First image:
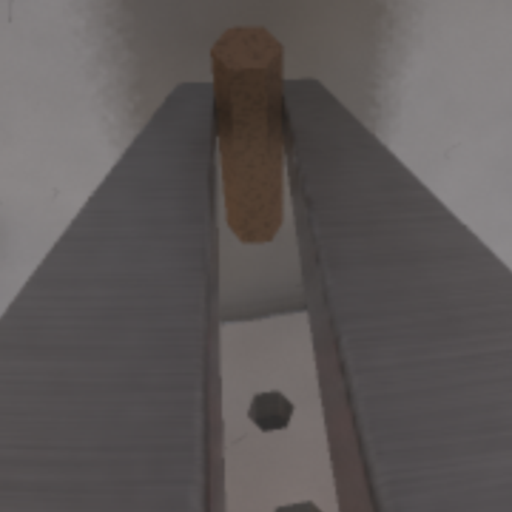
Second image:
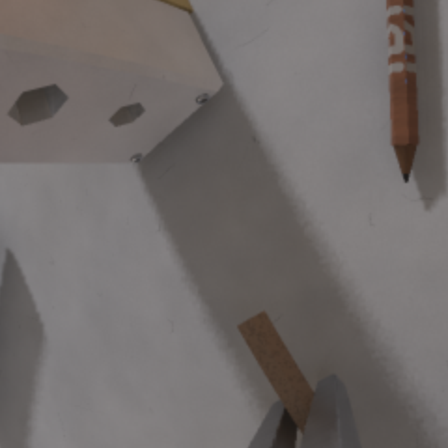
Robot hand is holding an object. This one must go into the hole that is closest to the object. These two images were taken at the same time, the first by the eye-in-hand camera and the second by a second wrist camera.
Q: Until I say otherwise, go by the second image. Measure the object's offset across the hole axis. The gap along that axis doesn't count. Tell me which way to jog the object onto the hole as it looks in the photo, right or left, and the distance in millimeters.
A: Left, 6.1 millimeters
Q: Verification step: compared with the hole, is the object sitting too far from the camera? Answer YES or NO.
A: YES
